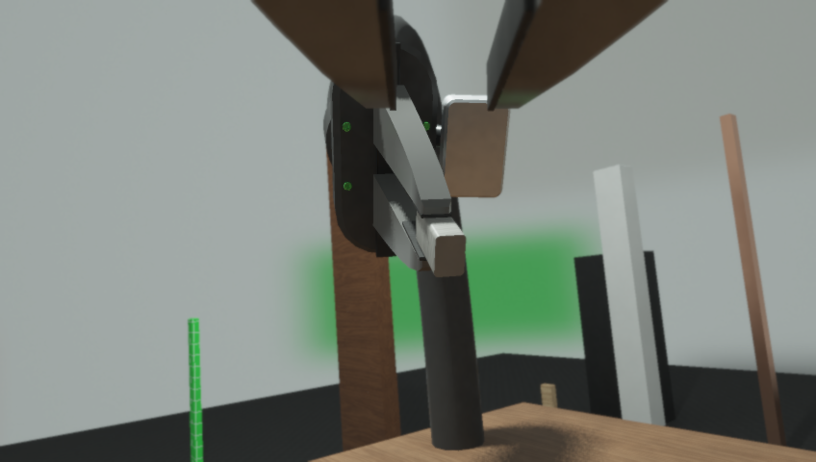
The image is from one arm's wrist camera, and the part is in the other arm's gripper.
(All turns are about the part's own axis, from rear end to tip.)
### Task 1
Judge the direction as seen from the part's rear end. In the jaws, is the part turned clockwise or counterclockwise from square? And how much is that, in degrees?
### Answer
clockwise, 0.7°
